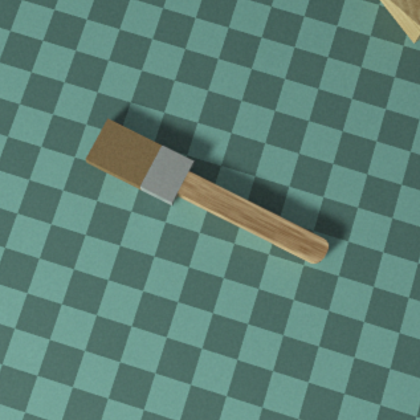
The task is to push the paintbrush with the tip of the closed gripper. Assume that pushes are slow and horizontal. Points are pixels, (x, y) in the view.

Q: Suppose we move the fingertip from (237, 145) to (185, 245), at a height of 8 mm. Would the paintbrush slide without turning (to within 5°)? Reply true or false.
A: false

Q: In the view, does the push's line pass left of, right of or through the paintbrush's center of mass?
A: Right of it

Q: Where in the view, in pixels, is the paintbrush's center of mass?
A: (192, 188)

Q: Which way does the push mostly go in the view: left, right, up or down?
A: down
